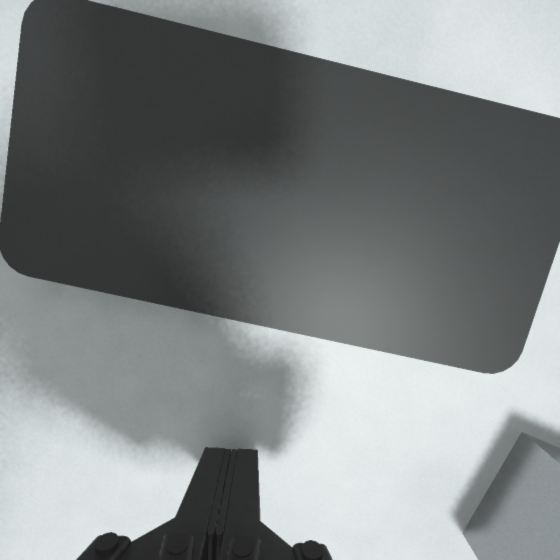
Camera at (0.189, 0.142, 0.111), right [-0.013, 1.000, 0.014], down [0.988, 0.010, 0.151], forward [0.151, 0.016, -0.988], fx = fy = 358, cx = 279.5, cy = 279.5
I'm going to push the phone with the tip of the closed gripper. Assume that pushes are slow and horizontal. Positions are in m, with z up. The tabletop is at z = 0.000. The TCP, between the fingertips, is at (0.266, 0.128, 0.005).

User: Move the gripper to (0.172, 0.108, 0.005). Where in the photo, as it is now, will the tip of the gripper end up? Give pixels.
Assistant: (154, 164)

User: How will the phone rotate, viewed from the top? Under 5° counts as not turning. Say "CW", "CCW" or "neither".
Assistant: CW

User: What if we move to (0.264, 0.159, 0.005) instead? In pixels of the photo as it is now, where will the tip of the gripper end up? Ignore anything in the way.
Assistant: (324, 459)
